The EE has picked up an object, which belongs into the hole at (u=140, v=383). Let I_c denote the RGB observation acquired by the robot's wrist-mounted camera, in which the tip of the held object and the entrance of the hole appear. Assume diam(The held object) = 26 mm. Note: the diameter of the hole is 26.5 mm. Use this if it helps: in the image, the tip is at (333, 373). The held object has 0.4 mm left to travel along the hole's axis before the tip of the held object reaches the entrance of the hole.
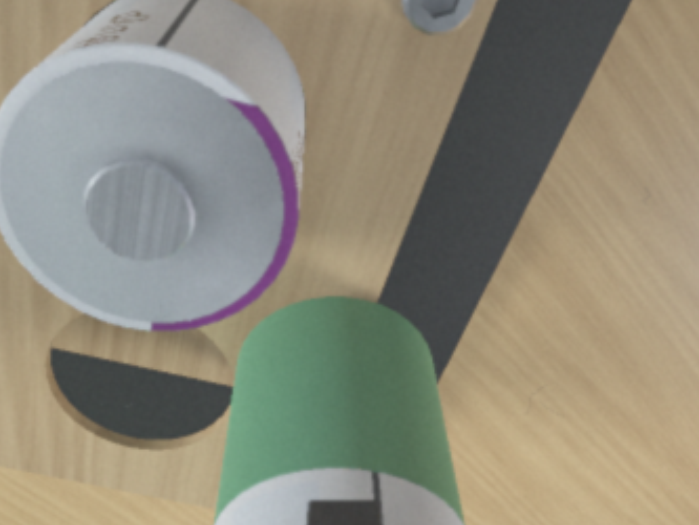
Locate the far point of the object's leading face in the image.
(315, 439)
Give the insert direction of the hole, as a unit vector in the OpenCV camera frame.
[0.06, -0.58, 0.81]
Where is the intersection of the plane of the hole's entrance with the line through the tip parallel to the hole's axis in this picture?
(333, 371)
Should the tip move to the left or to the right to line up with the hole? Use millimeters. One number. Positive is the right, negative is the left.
-26
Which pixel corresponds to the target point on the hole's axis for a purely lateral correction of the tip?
(139, 385)
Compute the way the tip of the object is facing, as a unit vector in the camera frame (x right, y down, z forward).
[0.06, -0.60, 0.80]
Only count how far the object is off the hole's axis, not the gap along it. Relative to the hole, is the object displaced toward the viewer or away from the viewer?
Toward the viewer
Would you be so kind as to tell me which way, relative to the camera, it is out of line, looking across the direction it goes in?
Toward the camera
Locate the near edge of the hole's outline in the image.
(144, 307)
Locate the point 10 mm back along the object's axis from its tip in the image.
(334, 428)
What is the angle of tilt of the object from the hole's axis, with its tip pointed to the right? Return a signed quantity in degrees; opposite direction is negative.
0
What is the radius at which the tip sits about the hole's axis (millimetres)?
27
